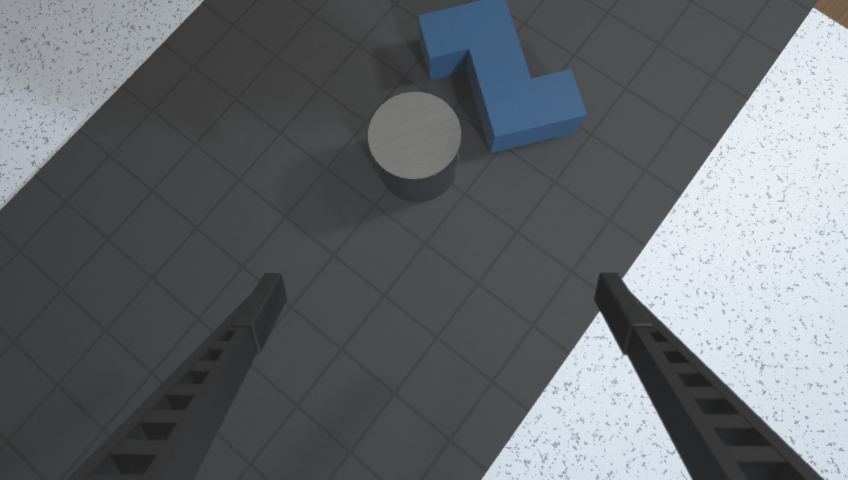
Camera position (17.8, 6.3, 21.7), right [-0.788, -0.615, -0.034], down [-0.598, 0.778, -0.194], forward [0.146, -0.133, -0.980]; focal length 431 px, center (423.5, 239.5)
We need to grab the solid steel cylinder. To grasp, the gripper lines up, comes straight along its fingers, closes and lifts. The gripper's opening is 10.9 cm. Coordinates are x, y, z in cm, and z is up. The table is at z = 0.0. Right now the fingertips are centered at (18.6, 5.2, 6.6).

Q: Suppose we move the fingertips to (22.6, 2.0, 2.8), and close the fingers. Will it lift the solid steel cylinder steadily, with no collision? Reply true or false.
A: false

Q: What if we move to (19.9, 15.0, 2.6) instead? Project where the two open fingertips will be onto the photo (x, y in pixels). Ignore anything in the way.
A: (141, 459) and (400, 462)

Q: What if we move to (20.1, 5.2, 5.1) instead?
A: (270, 267) and (550, 266)
